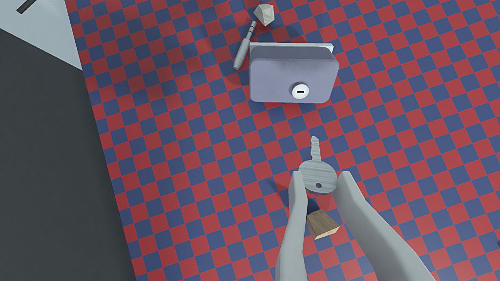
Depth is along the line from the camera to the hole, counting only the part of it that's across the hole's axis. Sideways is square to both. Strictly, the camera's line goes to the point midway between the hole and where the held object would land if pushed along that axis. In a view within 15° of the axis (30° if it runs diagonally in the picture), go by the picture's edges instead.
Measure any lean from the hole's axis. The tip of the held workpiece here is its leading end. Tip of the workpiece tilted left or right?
Right
